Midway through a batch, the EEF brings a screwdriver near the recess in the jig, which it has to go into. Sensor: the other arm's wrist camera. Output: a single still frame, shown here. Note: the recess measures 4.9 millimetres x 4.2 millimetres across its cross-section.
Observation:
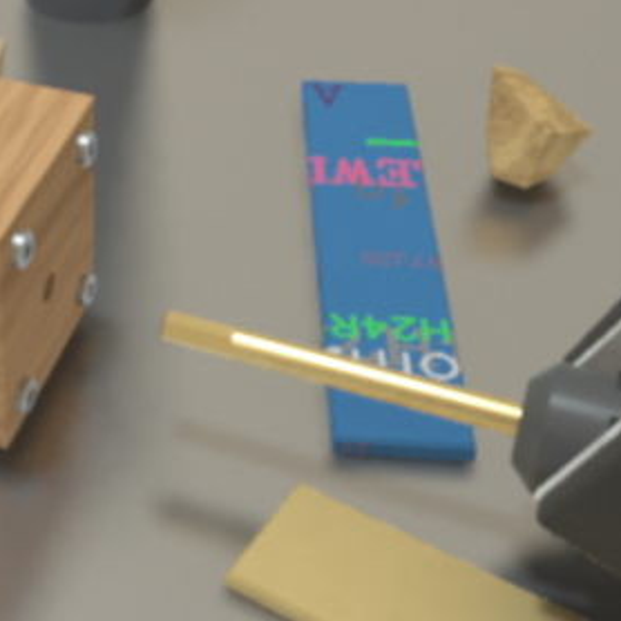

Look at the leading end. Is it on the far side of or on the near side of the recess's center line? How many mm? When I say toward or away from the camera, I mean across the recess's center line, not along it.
far side, 0.8 mm
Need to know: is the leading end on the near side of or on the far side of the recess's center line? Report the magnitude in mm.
far side, 0.8 mm
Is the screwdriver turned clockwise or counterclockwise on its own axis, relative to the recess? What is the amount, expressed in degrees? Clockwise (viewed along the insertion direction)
Unclear from this view: somewhere between 27° clockwise and 7° counterclockwise. A closer look or another angle would help.
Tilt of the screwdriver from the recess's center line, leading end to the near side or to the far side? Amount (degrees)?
far side, 2°
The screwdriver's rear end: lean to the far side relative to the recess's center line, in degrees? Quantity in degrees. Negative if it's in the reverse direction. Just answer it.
-2
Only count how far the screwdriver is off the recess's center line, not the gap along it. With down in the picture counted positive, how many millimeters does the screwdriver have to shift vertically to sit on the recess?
-1.3 mm
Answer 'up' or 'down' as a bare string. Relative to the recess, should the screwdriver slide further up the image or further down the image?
up
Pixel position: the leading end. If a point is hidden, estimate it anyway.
[165, 324]
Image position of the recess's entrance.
[48, 287]
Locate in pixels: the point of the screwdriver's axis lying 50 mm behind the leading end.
[539, 425]
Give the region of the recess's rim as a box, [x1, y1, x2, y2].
[43, 271, 54, 303]
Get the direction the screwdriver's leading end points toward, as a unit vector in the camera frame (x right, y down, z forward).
[-0.91, -0.21, 0.37]
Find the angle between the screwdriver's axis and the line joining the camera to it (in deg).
76°
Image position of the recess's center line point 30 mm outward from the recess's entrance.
[256, 337]
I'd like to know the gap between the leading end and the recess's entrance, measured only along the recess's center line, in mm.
17.3 mm
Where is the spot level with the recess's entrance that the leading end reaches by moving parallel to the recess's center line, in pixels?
[48, 296]
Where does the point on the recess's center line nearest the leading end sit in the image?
[166, 315]
